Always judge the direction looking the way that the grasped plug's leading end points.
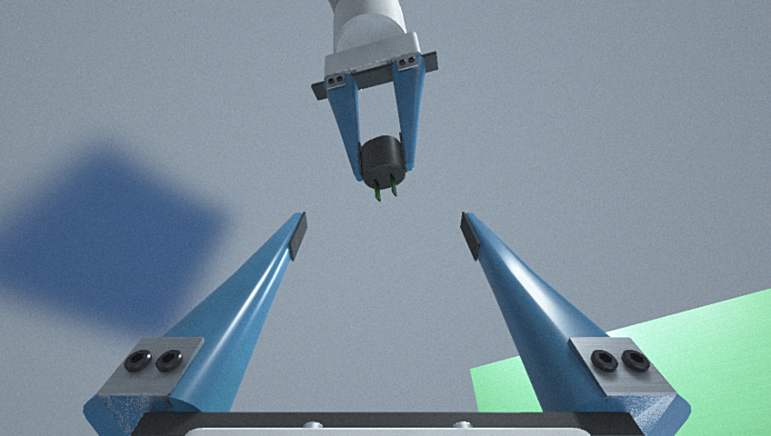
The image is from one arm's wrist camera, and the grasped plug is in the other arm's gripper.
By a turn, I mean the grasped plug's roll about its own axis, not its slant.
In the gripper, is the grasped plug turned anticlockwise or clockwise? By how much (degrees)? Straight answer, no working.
Clockwise, 11 degrees
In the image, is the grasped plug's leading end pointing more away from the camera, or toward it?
Toward
